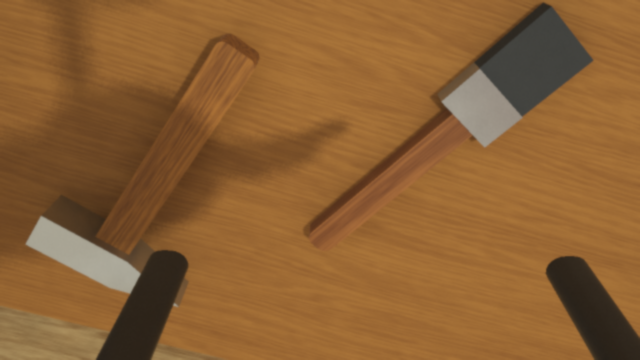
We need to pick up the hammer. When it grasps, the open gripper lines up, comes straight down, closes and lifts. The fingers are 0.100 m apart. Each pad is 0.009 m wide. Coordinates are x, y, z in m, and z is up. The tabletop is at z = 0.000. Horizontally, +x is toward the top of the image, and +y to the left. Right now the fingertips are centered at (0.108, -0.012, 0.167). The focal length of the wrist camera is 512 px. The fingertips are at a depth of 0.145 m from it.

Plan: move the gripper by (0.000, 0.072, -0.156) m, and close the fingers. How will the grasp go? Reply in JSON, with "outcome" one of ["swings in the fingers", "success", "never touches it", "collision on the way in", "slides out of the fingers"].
{"outcome": "swings in the fingers"}

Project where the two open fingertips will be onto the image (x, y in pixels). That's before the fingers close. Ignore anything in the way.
(131, 87) and (310, 88)

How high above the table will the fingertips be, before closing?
0.011 m

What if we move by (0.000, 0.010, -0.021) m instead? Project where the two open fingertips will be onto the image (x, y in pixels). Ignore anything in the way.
(175, 220) and (488, 224)

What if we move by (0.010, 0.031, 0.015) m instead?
(48, 262) and (448, 268)

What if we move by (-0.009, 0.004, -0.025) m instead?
(200, 235) and (499, 240)

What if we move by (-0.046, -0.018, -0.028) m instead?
(271, 315) and (540, 320)

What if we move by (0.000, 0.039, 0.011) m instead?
(33, 283) and (408, 289)

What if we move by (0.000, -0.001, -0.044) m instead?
(223, 186) and (503, 190)

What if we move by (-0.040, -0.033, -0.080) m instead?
(315, 224) and (535, 227)

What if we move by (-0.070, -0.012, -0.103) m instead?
(276, 248) and (467, 251)
